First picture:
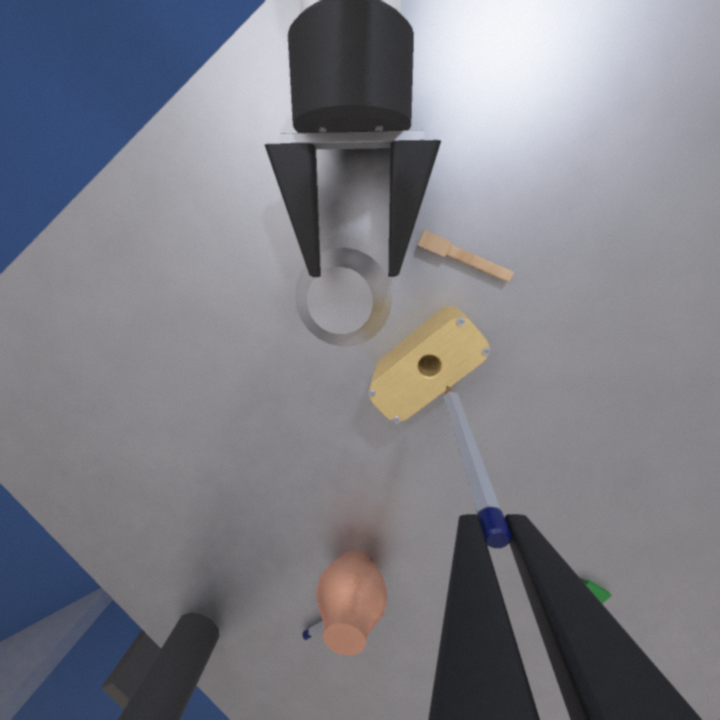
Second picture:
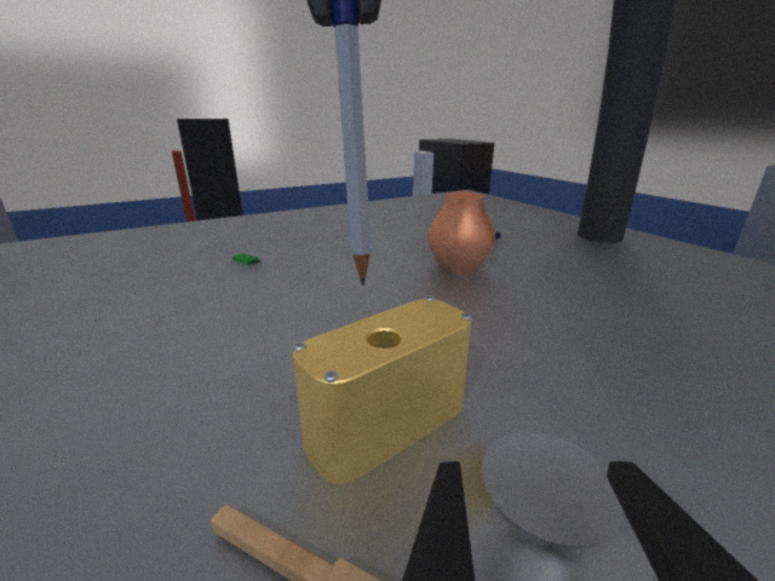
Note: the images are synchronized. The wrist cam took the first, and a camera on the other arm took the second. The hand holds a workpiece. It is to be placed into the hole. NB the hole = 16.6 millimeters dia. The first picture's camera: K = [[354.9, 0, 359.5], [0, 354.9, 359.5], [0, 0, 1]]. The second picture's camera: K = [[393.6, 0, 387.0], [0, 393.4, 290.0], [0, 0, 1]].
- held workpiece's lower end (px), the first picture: (447, 386)
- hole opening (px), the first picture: (429, 366)
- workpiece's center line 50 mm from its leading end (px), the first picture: (462, 431)
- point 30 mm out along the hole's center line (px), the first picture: (432, 380)
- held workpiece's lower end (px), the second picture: (363, 285)
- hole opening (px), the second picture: (384, 337)
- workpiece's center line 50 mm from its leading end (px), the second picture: (355, 173)
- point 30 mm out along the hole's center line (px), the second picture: (384, 279)
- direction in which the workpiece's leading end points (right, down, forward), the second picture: [0.05, 0.95, 0.30]
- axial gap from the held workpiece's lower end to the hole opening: 25 mm
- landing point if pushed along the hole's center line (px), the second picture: (364, 331)
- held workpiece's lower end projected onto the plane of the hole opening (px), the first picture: (443, 374)
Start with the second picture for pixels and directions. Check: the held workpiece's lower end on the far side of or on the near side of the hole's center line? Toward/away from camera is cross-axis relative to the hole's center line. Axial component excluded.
far side
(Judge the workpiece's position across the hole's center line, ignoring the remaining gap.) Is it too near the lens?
No
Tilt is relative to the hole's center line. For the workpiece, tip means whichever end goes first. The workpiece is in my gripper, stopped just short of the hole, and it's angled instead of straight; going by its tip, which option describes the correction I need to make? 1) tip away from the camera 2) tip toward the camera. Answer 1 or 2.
1
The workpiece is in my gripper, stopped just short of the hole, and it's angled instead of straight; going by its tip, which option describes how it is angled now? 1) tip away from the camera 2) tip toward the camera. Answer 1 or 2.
2
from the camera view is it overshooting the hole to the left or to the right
to the left
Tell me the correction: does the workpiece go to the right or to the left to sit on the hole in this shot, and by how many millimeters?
To the right, 10 millimeters
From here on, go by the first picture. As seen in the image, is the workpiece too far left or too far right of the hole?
Too far right
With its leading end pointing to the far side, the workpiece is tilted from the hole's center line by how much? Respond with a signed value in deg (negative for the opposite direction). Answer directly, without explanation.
-8
